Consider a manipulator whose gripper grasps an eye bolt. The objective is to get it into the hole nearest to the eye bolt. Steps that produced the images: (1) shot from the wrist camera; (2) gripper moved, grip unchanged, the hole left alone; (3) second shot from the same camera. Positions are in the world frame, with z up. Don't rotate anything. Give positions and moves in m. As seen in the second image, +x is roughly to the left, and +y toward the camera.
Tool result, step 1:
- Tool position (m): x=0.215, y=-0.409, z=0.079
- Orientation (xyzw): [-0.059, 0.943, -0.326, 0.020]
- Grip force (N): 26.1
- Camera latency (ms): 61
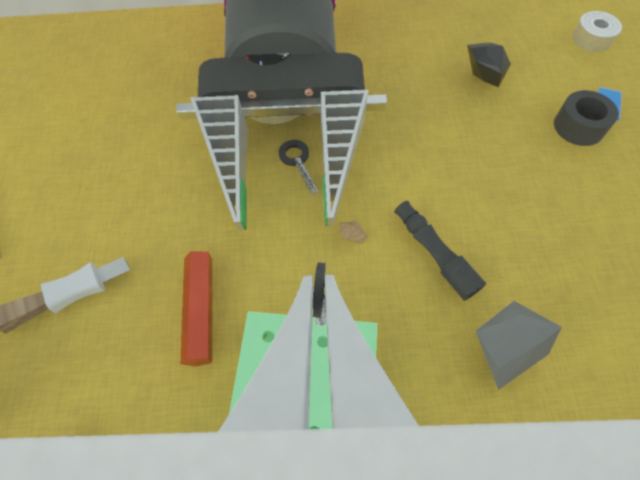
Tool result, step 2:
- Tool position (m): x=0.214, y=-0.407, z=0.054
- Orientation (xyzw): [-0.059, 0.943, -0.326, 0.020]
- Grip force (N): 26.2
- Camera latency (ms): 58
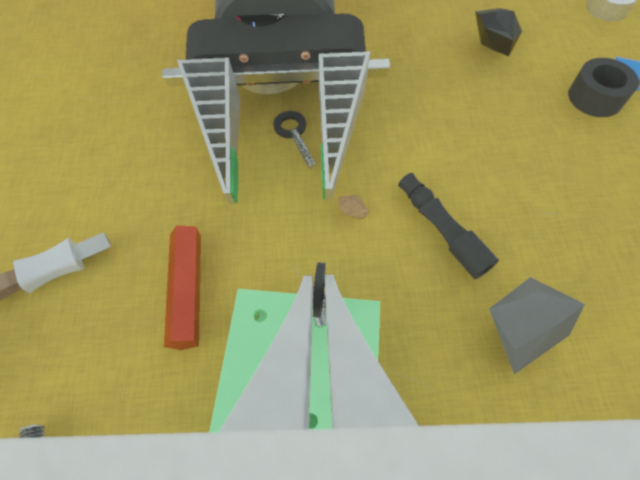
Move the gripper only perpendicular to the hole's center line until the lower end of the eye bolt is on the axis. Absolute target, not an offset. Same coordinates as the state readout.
x=0.214, y=-0.407, z=0.054
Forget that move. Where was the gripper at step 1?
x=0.215, y=-0.409, z=0.079
